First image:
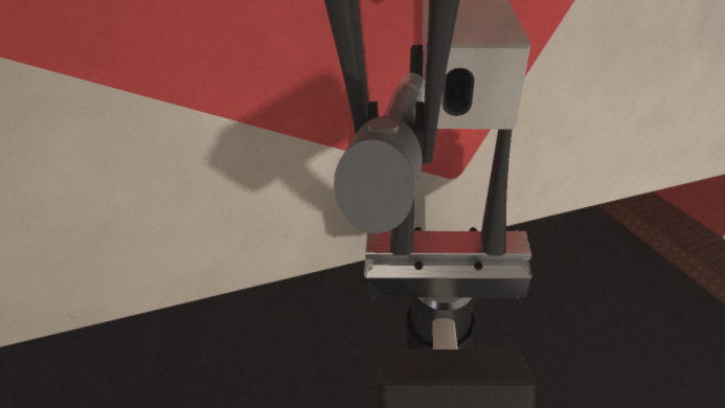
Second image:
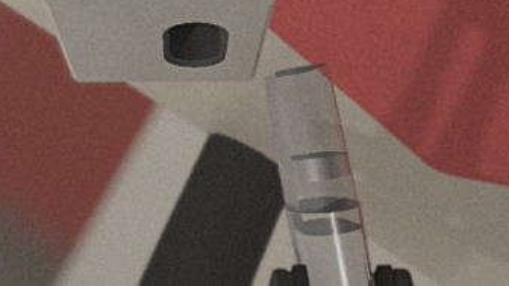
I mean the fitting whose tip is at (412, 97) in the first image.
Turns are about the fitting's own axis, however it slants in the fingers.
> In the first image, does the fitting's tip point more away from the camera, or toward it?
Away
